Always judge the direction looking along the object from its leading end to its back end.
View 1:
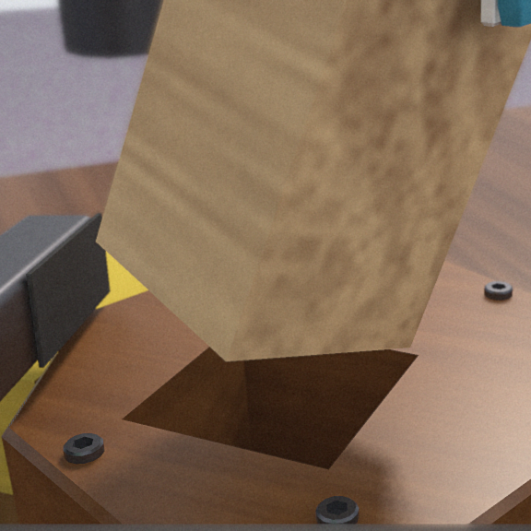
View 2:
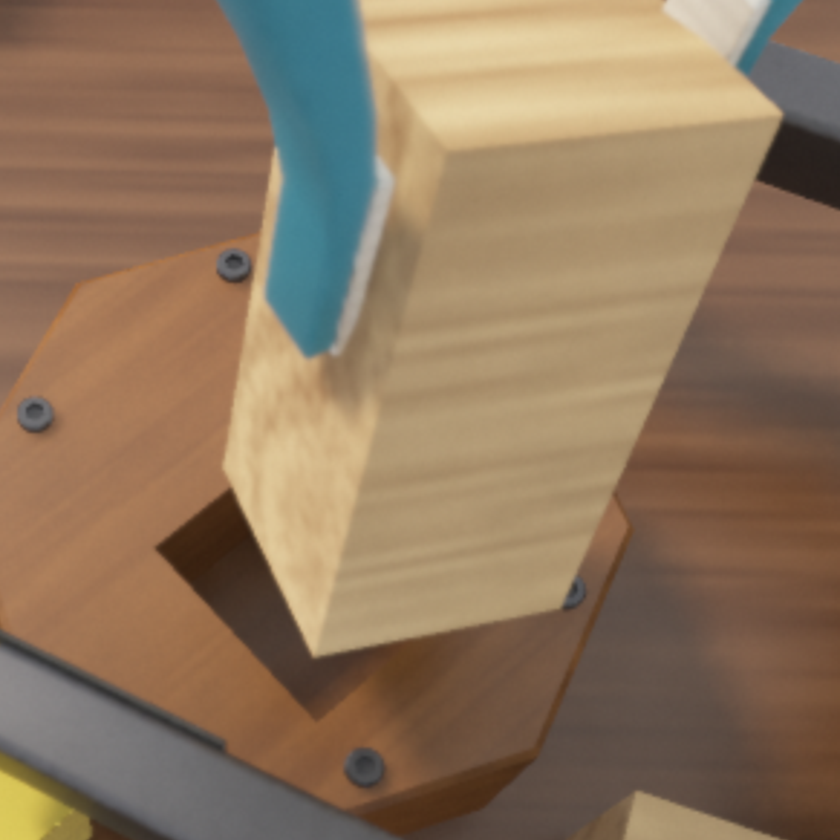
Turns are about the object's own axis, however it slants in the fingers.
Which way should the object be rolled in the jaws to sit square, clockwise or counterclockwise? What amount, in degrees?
clockwise, 11°

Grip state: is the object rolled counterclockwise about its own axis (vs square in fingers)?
yes
